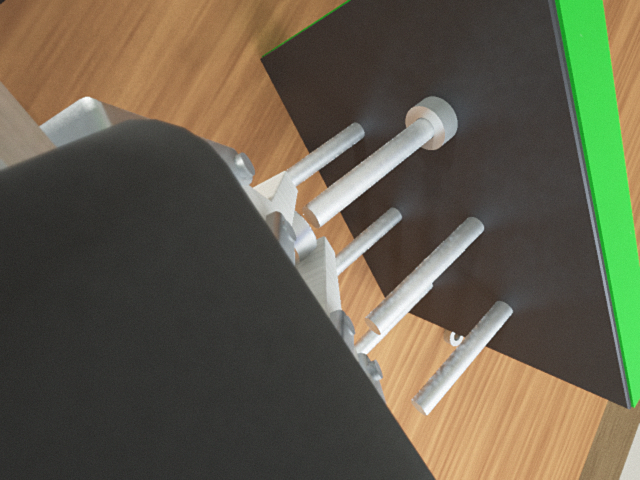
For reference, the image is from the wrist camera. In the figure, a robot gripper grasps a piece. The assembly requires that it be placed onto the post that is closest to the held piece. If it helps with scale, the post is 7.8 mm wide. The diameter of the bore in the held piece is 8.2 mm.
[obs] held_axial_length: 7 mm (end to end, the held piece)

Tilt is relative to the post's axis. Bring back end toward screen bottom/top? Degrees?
Toward screen top, 3°

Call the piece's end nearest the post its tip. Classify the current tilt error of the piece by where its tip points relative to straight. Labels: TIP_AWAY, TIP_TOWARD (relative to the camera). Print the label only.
TIP_AWAY

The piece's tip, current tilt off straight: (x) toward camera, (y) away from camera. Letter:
y

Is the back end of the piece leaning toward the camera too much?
Yes
